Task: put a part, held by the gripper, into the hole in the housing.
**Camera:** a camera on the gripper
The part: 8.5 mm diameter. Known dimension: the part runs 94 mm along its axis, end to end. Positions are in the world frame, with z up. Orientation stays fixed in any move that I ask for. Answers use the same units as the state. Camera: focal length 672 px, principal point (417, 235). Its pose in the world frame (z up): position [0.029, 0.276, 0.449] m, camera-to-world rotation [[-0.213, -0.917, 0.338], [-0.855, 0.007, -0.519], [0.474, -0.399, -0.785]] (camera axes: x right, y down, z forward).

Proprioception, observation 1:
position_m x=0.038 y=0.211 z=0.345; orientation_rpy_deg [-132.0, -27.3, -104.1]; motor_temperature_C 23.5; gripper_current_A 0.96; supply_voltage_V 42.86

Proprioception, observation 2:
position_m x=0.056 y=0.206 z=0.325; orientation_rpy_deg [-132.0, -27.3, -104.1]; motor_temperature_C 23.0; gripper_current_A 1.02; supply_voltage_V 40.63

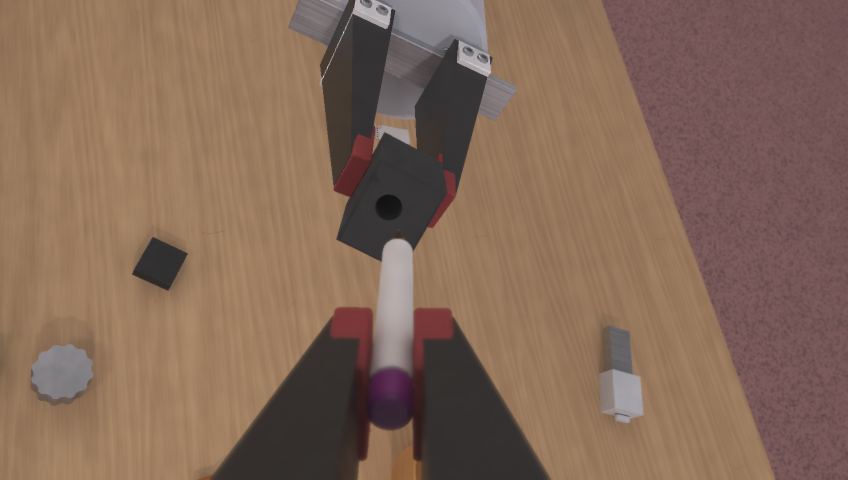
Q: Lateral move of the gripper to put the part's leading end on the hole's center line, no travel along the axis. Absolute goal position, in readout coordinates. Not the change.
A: x=0.056 y=0.209 z=0.322

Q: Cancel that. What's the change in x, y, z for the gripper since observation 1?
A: x=0.018 y=-0.005 z=-0.020
